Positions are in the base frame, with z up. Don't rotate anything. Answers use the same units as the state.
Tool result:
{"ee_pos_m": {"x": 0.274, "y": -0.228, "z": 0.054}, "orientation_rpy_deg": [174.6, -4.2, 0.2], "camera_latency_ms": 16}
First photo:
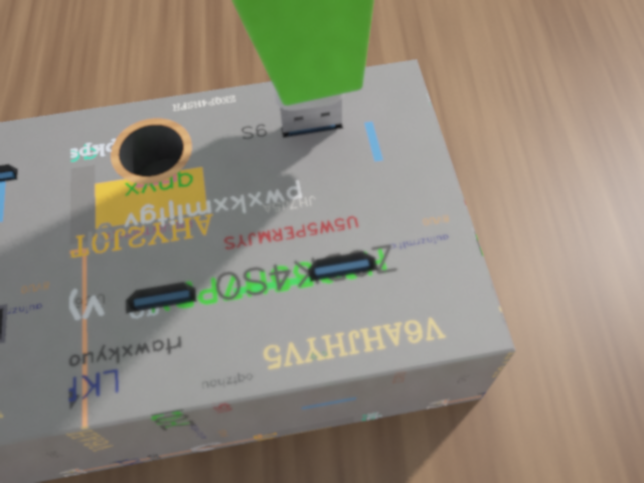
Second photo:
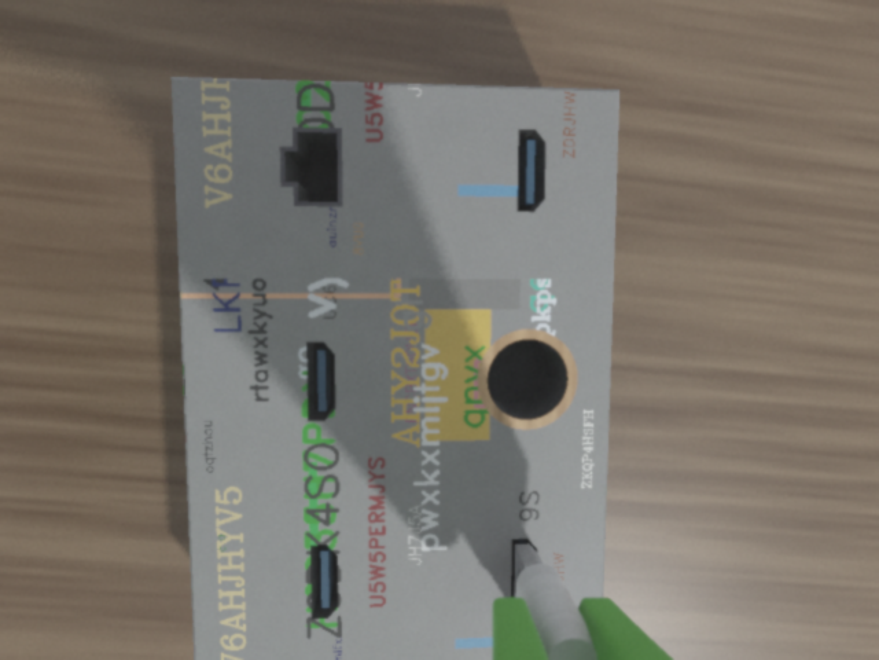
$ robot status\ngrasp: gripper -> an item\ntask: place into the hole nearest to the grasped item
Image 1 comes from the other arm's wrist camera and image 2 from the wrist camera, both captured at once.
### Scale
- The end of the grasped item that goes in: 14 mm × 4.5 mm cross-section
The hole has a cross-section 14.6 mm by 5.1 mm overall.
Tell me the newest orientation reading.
[174.6, -4.2, 0.2]
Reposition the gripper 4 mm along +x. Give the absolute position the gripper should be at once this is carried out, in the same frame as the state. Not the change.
{"x": 0.278, "y": -0.228, "z": 0.054}
